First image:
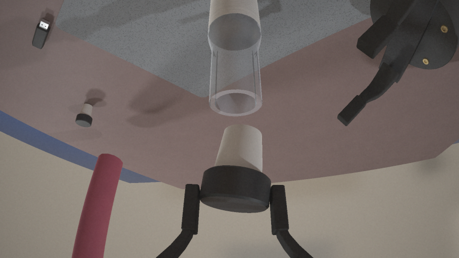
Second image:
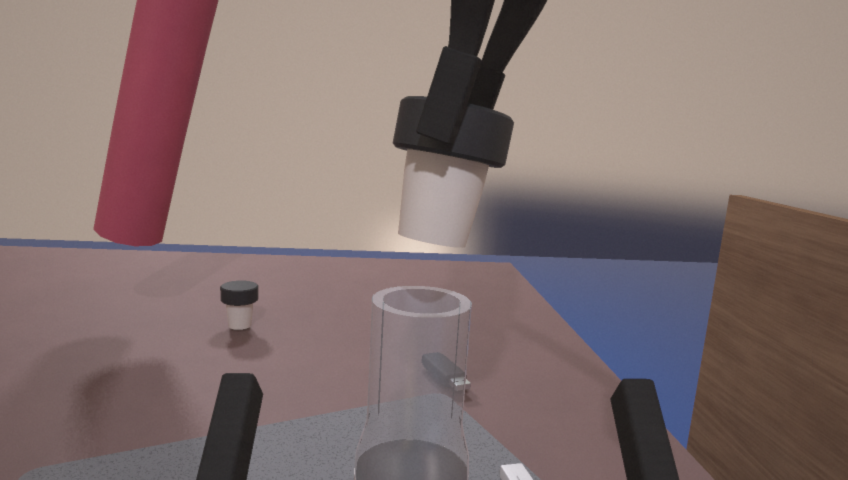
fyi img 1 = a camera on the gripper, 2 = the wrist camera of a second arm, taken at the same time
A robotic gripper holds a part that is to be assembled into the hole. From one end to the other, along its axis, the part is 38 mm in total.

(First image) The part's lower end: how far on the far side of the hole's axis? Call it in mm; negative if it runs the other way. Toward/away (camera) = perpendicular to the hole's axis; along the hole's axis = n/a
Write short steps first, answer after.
The first image: tip at (242, 134), hole at (235, 104)
The second image: tip at (431, 240), hole at (421, 300)
Let g be the gap along the axis, d the offset away from the first image's camera, and s the offset to the right in the first image
s ≈ 3.6 mm
In the first image it looks 15.7 mm out along the axis: 0.87 g + 0.5 d - 0.01 s = 15.7
In the second image it looks 1.8 mm across the axis (right is positive): -0.98 d - 0.21 s = 1.8
Solving: g = 19.6 mm, d = -2.6 mm
Final answer: -2.6
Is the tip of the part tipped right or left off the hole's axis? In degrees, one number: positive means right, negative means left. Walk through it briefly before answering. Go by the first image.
Tip at (242, 134)
30 mm back along its center line: (235, 189)
If it were straight, that would be at (244, 191)
The difference has a component of 8.4 px left
At about 2.11 px/mm, that's 8.4 / 2.11 = 4.0 mm
Its rear end leans asin(4.0 / 30) = 8° that way, so its tip points right
Final answer: +8
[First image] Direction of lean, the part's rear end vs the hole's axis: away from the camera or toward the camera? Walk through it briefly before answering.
If it were straight, the part would be seen about 67° from end-on
It's seen about 61° from end-on
Its rear end leans 67 - 61 = 6° toward the camera, so its tip points away from the camera
Final answer: Toward
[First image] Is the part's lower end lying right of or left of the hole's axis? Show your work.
Tip at (242, 134), hole at (235, 104)
Gap along the axis ≈ 19.7 mm
Pushed straight in, it lands at (242, 101)
Its miss has a component of 6.5 px right
Scale that way ≈ 1.79 px/mm
Offset = 6.5 / 1.79 = 3.6 mm
Final answer: Right
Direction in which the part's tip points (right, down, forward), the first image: [0.14, -0.86, 0.50]
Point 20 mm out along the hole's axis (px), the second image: (425, 235)
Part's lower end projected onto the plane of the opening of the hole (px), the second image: (427, 305)
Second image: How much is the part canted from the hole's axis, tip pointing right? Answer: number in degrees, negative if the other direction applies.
-8
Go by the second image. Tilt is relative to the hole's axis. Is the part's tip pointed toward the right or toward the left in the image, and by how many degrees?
Toward the left, 8°
